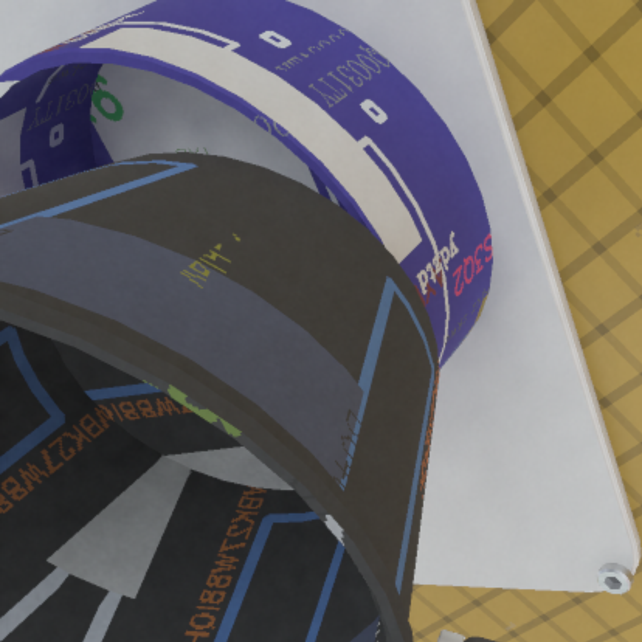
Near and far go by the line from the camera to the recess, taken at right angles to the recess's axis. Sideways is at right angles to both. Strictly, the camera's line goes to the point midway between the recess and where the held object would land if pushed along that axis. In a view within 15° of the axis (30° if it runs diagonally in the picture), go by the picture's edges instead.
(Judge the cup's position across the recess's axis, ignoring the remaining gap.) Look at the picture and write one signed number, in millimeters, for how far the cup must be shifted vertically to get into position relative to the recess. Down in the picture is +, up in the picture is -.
-9 mm
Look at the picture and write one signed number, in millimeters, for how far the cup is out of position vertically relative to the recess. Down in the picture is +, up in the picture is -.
+9 mm
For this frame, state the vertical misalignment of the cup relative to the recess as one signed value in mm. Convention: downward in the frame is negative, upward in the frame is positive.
-9 mm
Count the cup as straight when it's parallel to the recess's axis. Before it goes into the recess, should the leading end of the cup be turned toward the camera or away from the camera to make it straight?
toward
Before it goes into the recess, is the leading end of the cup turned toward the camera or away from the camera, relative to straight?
away
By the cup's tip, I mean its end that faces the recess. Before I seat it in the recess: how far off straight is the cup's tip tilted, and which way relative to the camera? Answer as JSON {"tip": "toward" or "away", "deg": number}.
{"tip": "away", "deg": 10.9}
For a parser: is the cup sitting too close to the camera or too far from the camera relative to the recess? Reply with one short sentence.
It is too close to the camera.
